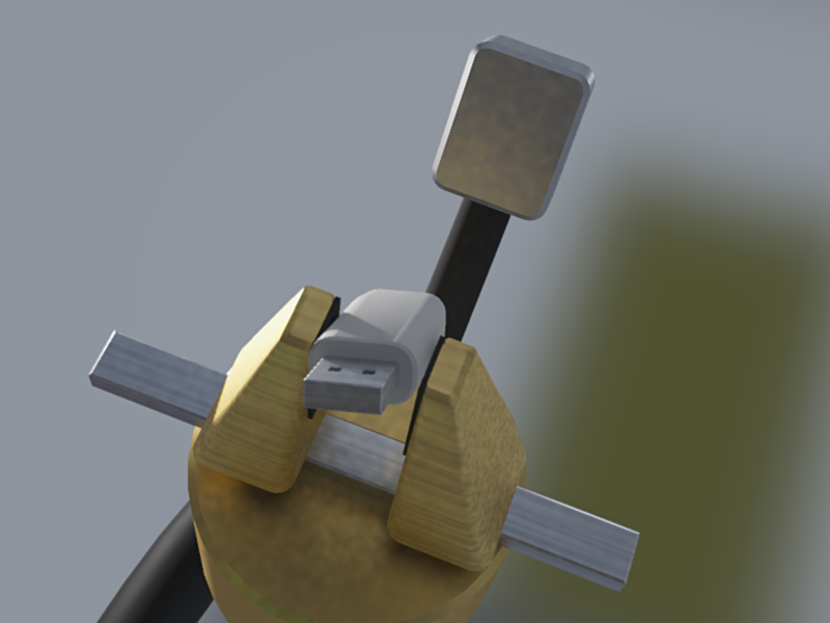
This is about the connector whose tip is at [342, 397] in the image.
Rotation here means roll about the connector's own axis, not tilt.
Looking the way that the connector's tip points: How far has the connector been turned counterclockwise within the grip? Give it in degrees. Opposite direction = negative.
-17
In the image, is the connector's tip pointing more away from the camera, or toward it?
Toward
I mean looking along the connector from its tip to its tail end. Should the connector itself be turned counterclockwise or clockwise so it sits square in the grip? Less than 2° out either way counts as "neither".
Clockwise
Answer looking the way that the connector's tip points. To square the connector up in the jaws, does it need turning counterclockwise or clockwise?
Counterclockwise
